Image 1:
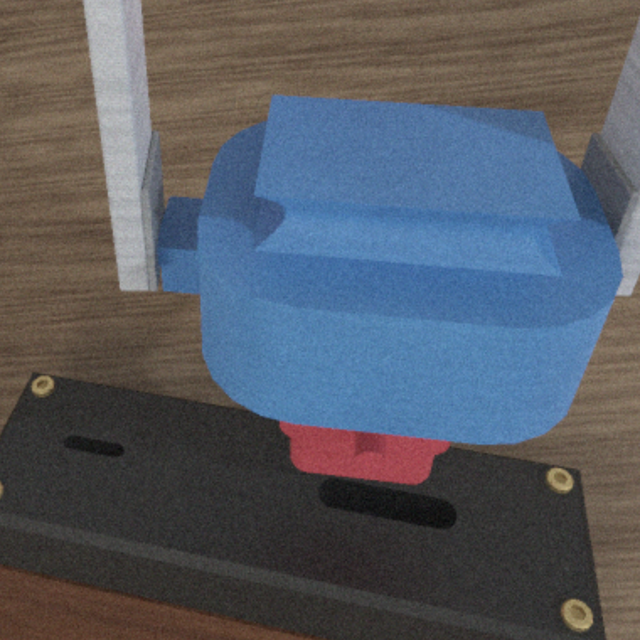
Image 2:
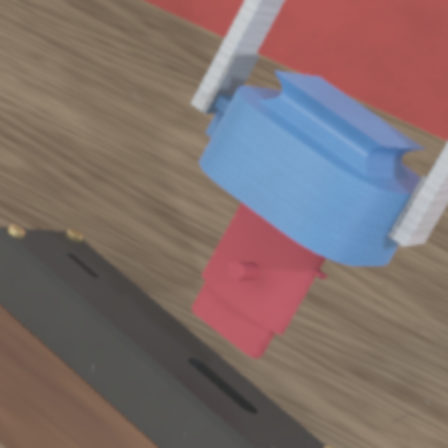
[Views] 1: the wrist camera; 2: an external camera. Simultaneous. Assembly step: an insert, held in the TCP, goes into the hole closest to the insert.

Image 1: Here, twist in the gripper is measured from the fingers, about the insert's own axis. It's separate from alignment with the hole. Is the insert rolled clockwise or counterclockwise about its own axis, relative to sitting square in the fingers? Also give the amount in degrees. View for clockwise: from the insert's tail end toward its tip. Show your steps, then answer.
Across its tip, its midline runs from [294, 458] to [424, 473]
Square in the fingers, that would run from [294, 464] to [423, 466]
So it's rolled about 7° clockwise
Answer: 7° clockwise
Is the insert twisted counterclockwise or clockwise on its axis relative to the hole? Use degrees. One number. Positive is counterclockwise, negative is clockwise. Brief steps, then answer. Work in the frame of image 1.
Across its tip, its midline runs from [294, 458] to [424, 473]
Matched to the hole, that would run from [294, 453] to [424, 477]
So it's rolled about 5° counterclockwise
Answer: 5
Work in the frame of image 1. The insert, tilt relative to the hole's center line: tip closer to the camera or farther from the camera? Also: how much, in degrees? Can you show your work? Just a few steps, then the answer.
Tip at [358, 465]
50 mm back along its center line: [387, 283]
If it were straight, that would be at [387, 283]
The difference has a component of 0.0 px closer to the camera
At about 4.29 px/mm, that's 0.0 / 4.29 = 0.0 mm
Its tail end leans asin(0.0 / 50) = 0° that way
Answer: 0°
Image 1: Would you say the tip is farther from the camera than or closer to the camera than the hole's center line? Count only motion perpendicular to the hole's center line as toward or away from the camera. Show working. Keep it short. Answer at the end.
Image 1: tip at [358, 465], hole at [386, 503]
Image 2: tip at [225, 333], hole at [222, 385]
Let g be the gap along the axis, d the offset away from image 1's camera, and s the offset to the right in image 1
s ≈ -6.8 mm
In image 1 it looks 5.3 mm out along the axis: 0.54 g + 0.84 d + 0.03 s = 5.3
In image 2 it looks 13.6 mm out along the axis: 0.94 g + 0.28 d - 0.2 s = 13.6
Solving: g = 13.7 mm, d = -2.2 mm
Answer: closer
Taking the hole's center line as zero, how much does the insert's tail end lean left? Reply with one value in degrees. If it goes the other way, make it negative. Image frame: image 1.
0
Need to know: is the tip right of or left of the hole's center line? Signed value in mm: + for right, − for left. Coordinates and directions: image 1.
-6.8
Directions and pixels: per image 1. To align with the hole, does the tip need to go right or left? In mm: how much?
6.8 mm right
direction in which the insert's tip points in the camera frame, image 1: [0.01, 0.80, 0.60]
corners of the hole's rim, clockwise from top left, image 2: [184, 358], [198, 358], [261, 412], [248, 413]
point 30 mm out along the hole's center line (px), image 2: [270, 300]
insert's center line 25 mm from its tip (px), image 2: [265, 262]
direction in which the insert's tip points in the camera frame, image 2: [-0.44, 0.82, 0.37]
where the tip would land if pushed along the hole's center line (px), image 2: [203, 372]
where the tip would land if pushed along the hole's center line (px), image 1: [352, 503]
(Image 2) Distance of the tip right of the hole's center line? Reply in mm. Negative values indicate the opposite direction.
-6.8
